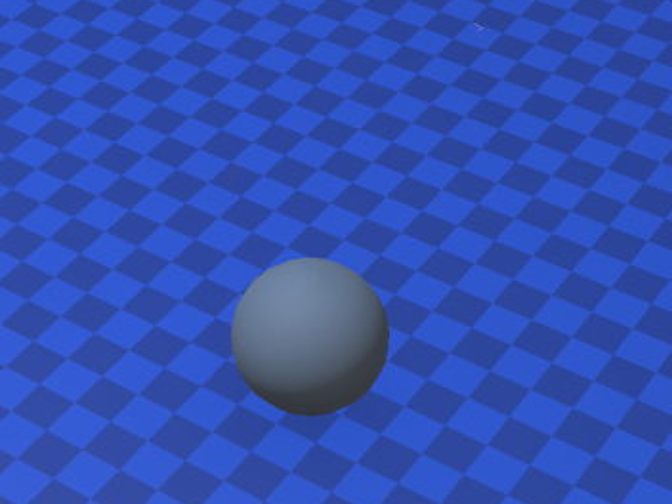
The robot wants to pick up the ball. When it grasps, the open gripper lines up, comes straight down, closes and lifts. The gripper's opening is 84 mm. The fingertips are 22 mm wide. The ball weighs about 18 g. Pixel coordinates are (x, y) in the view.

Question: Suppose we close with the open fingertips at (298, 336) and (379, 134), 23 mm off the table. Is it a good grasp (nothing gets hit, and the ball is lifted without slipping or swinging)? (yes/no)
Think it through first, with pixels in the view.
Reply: Way in: a finger hits the ball at (306, 297).
Answer: no
